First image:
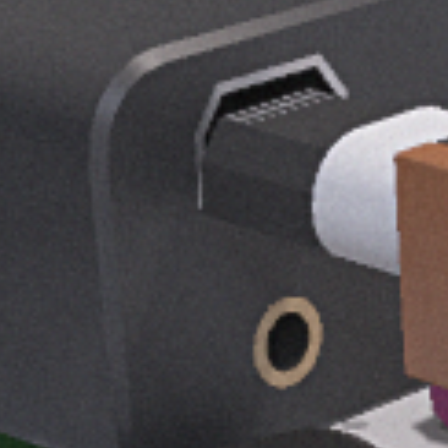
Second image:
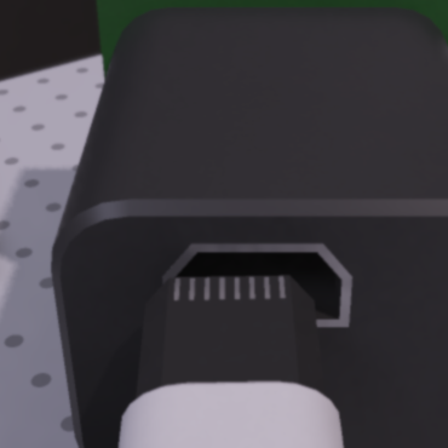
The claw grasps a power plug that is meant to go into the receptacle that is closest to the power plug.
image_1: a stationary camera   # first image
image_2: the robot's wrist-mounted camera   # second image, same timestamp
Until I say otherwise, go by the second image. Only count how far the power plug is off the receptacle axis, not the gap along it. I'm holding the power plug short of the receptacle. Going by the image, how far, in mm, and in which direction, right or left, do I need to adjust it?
3.2 mm, right
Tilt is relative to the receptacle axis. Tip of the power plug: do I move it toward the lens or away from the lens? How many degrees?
Away from the lens, 3°
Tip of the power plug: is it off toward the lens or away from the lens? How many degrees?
Toward the lens, 3°
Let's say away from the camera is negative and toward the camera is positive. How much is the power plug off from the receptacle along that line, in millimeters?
-1.3 mm
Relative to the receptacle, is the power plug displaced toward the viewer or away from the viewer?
Away from the viewer
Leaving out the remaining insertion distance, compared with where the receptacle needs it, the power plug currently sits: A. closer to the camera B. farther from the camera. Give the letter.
B
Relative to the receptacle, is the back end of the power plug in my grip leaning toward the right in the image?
Yes
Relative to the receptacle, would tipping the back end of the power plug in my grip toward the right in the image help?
No
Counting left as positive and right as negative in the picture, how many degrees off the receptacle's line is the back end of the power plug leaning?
-2°
